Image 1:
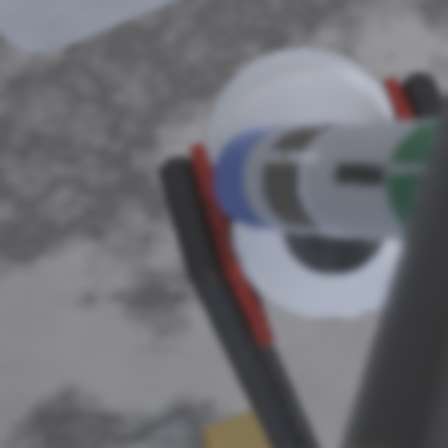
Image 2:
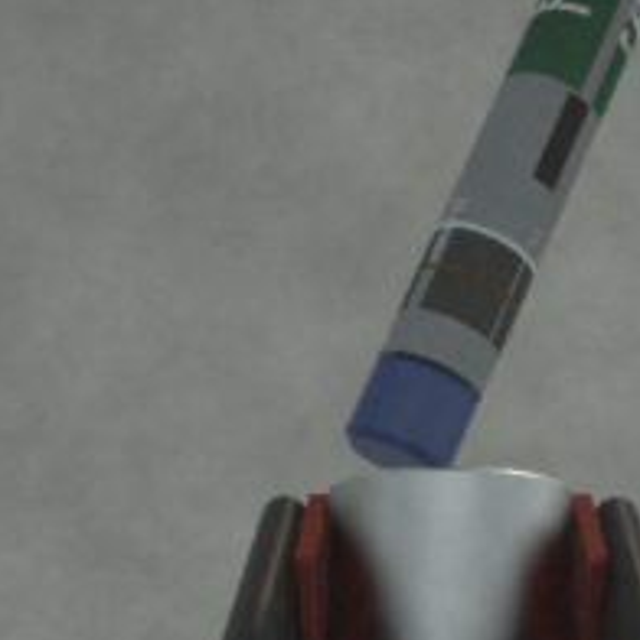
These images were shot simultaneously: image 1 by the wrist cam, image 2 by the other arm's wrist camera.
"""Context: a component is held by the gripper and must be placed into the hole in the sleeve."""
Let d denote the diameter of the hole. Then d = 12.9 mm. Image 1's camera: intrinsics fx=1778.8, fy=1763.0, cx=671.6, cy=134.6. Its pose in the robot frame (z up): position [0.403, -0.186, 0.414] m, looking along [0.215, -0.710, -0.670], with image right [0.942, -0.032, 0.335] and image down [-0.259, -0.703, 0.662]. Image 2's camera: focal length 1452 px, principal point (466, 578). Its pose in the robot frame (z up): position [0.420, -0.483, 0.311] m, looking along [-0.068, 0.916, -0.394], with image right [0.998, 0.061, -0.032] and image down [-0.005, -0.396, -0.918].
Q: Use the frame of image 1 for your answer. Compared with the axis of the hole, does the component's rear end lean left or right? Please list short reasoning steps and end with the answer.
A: Leading end at (260, 177)
30 mm back along its center line: (372, 180)
If it were straight, that would be at (277, 250)
The difference has a component of 111.2 px right
At about 9.96 px/mm, that's 111.2 / 9.96 = 11.2 mm
Its rear end leans asin(11.2 / 30) = 22° that way, so its leading end points left
Answer: right
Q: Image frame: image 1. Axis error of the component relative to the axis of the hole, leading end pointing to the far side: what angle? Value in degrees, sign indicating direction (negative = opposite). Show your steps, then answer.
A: Leading end at (260, 177)
30 mm back along its center line: (372, 180)
If it were straight, that would be at (277, 250)
The difference has a component of 33.7 px to the near side
At about 9.3 px/mm, that's 33.7 / 9.3 = 3.6 mm
Its rear end leans asin(3.6 / 30) = 7° that way, so its leading end points to the far side
Answer: 7
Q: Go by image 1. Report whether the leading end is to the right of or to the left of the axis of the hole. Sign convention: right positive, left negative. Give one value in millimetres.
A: -6.8
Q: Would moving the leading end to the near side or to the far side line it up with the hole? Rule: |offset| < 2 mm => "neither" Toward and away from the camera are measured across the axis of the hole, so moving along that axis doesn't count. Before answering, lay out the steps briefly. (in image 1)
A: Image 1: leading end at (260, 177), hole at (335, 226)
Image 2: leading end at (392, 460), hole at (450, 489)
Let g be the gap along the axis, d the offset away from image 1's camera, and s the offset to the right in image 1
s ≈ -6.8 mm
In image 1 it looks -8.3 mm out along the axis: 0.29 g + 0.96 d + 0.05 s = -8.3
In image 2 it looks 3.0 mm out along the axis: 0.98 g + 0.17 d + 0.01 s = 3.0
Solving: g = 4.8 mm, d = -9.7 mm
Answer: far side
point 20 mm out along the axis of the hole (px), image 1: (352, 274)
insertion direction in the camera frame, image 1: [-0.27, -0.22, 0.93]
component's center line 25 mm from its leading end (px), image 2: (480, 262)
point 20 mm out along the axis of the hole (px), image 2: (451, 295)
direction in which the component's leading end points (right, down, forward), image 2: [-0.38, 0.90, -0.21]
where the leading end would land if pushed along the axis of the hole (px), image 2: (392, 505)
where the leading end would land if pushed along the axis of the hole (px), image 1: (257, 168)
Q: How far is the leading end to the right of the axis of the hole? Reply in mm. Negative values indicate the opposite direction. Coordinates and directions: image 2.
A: -6.0
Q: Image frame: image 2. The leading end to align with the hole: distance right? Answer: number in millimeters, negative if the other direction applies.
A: 6.0
